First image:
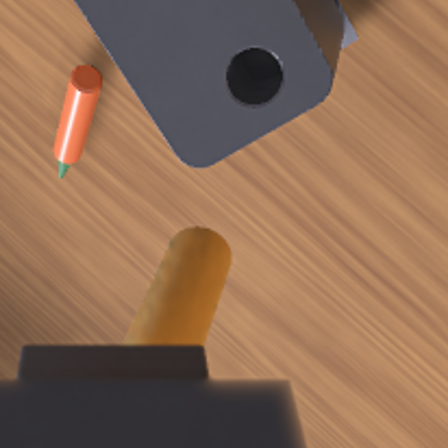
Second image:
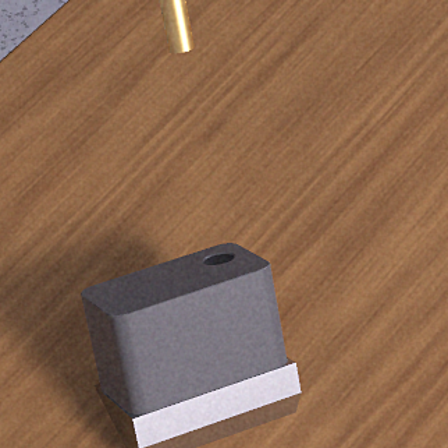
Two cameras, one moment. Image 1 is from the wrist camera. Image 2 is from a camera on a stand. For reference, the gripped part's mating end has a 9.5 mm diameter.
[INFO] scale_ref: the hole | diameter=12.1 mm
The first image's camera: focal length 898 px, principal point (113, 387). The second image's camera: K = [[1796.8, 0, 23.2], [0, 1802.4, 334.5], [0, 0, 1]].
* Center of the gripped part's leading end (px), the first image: (199, 256)
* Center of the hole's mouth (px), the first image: (253, 77)
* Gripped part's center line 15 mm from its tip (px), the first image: (177, 310)
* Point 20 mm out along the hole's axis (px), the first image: (239, 109)
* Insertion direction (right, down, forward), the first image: [0.26, -0.58, 0.77]
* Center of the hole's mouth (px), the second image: (218, 258)
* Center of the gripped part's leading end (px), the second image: (181, 49)
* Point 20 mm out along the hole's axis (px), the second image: (209, 209)
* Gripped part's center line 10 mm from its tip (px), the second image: (176, 23)
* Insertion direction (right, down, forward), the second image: [0.21, 0.91, 0.35]
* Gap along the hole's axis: 81.3 mm
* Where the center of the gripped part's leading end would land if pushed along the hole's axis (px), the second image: (220, 255)
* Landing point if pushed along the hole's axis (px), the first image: (270, 78)
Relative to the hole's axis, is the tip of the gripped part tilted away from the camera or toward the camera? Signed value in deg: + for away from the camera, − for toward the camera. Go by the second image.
0
